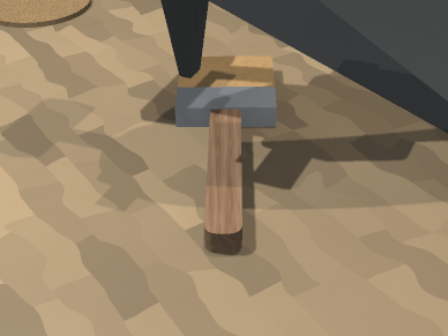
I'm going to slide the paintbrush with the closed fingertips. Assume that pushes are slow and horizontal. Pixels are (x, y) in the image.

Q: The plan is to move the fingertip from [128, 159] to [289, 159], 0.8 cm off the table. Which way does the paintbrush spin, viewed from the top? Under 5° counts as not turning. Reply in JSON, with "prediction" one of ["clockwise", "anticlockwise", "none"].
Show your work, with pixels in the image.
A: In the image, it goes mostly right.
The center of mass is at [225, 117].
The push's line passes below the center of mass.
Pushing right, below the center of mass, turns it counterclockwise.
Answer: {"prediction": "anticlockwise"}
